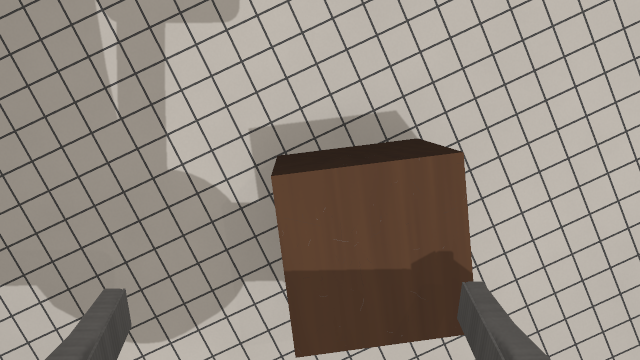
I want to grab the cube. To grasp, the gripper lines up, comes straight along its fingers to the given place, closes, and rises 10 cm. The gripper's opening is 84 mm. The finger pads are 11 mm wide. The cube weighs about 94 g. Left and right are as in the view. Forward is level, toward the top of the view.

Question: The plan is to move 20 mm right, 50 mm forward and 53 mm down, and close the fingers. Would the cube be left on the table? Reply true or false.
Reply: true

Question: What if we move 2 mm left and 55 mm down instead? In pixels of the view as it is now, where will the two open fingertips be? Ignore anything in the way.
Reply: (173, 245) and (406, 242)
